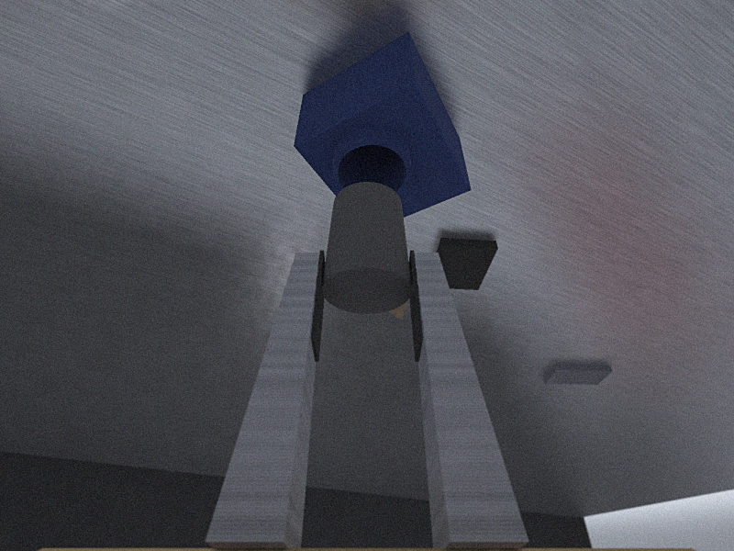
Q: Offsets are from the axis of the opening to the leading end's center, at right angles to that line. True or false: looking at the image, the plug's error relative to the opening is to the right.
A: False

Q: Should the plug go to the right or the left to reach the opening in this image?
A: The right

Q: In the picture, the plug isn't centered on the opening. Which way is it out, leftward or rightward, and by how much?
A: Leftward, 1.6 mm

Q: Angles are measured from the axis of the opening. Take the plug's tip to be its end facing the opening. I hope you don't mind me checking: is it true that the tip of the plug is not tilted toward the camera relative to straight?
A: No

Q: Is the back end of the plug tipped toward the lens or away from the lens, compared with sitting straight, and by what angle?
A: Away from the lens, 5°

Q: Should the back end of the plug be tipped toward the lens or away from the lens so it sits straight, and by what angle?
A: Toward the lens, 5°

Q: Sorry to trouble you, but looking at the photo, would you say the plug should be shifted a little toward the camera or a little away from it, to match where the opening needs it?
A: away

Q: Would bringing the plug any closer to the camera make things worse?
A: Yes

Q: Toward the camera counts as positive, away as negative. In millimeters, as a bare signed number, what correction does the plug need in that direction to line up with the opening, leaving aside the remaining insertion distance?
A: -2.2
